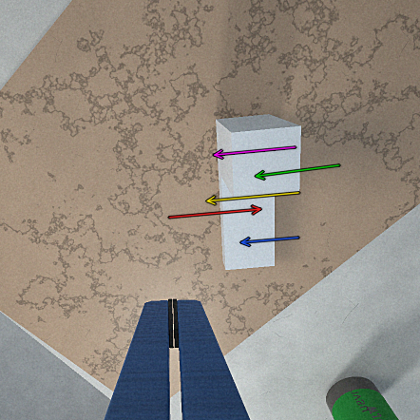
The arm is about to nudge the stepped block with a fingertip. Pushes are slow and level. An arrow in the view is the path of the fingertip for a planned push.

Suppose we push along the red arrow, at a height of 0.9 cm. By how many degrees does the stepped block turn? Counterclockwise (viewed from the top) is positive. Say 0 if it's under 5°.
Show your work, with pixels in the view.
The push goes from [169, 217] to [260, 209].
In the view, it goes mostly right.
The center of mass is at [250, 175]. Projected to the push's height, it's at [246, 169].
The push's line passes below the center of mass.
Pushing right, below the center of mass, turns it counterclockwise.
Answer: 34
